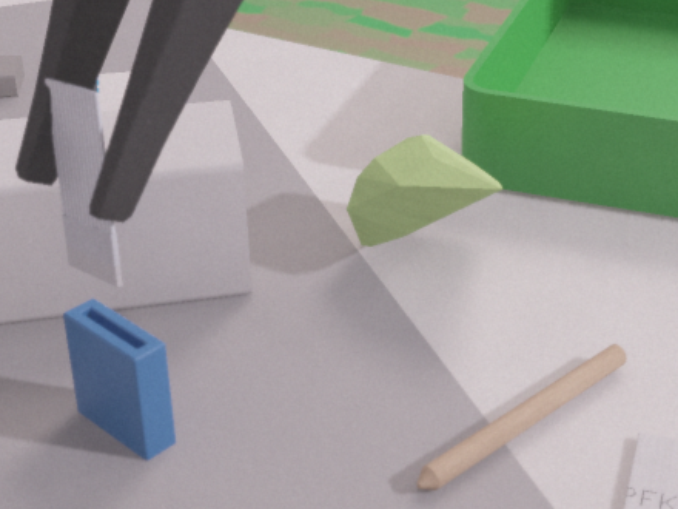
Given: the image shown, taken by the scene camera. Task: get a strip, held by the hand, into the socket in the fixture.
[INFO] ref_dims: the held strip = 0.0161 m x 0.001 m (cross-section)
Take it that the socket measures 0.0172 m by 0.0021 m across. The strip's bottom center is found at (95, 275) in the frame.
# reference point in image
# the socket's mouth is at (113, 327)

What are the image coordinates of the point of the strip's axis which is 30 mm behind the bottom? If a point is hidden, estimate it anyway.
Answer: (75, 116)
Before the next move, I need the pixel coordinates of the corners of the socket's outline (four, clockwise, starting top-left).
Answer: (80, 311), (90, 307), (146, 343), (137, 348)
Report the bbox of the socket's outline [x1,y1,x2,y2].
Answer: [80, 307, 146, 348]
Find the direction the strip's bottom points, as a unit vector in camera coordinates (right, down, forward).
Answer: [0.03, 0.95, 0.30]
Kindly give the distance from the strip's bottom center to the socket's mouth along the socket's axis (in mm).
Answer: 11.4 mm
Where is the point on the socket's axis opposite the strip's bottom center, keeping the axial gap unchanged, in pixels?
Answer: (106, 275)
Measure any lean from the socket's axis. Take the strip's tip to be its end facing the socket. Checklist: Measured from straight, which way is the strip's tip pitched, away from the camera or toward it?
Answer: The tip is pitched 10.2° toward the camera.
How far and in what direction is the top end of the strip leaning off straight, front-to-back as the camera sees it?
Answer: 10.2° away from the camera
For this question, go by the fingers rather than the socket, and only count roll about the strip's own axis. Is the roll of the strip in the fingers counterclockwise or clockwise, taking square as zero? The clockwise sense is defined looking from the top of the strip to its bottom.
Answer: clockwise
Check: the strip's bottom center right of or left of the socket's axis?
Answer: left
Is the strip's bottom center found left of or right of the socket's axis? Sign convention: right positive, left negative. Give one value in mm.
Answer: -1.9
